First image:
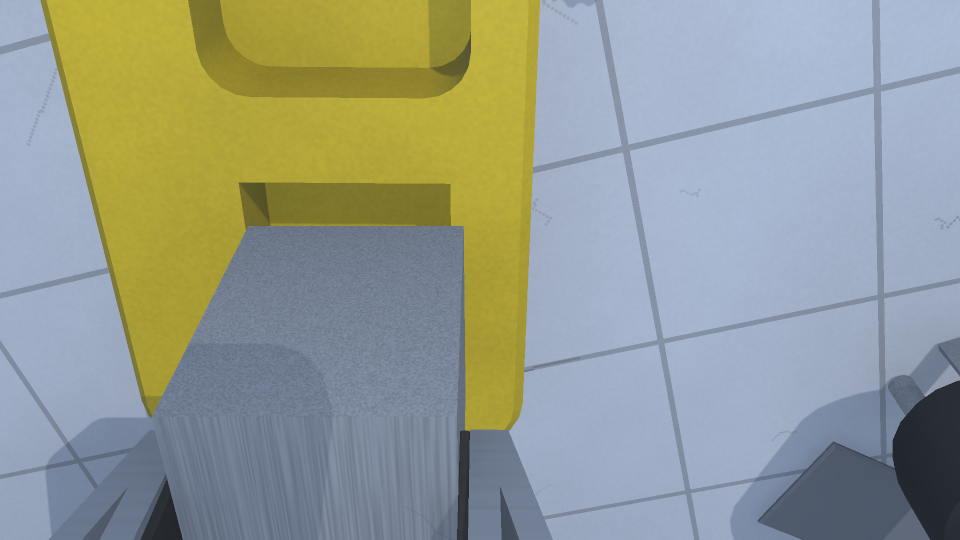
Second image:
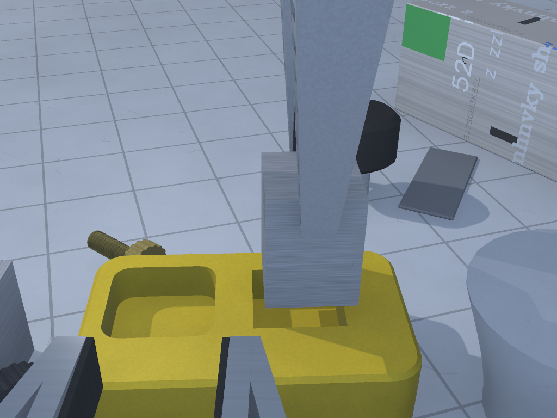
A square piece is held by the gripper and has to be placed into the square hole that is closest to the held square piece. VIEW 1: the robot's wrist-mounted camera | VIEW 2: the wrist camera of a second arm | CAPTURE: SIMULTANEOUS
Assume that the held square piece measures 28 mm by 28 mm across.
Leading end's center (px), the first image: (363, 315)
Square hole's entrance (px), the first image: (351, 273)
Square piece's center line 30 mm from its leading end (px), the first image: (330, 470)
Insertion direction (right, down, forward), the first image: [0.00, -0.51, 0.86]
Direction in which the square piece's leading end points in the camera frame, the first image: [0.00, -0.51, 0.86]
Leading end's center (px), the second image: (307, 277)
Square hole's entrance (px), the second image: (297, 296)
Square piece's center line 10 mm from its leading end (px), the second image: (308, 252)
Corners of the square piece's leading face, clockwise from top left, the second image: (261, 252), (344, 250), (358, 305), (265, 308)
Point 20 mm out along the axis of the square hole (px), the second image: (299, 245)
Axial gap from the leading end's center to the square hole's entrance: 5.8 mm
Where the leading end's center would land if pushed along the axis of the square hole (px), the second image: (306, 291)
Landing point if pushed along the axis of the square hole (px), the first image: (368, 293)
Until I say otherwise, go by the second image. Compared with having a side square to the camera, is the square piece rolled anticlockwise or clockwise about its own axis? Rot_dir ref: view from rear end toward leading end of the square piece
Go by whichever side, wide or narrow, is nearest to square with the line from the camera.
Anticlockwise
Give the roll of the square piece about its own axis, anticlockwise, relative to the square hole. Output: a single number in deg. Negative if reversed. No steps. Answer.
0
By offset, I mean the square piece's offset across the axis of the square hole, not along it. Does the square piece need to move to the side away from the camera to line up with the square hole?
No
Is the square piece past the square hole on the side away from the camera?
Yes
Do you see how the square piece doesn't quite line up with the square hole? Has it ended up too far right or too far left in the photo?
It's ended up too far right.
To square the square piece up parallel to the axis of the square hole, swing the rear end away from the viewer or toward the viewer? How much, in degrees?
0 degrees
